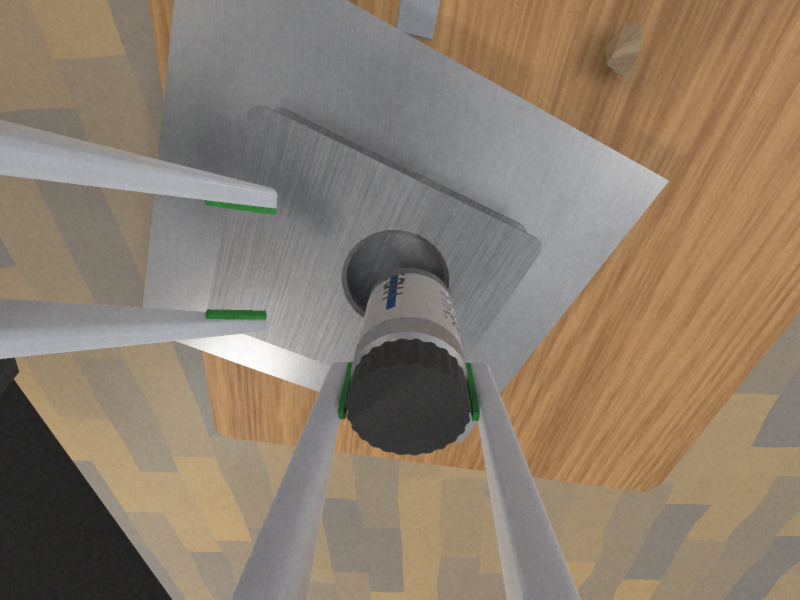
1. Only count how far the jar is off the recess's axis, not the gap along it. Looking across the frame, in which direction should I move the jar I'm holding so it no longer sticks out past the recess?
To the left.
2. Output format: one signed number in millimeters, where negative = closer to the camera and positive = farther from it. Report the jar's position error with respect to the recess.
9.4
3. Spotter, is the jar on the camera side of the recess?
No
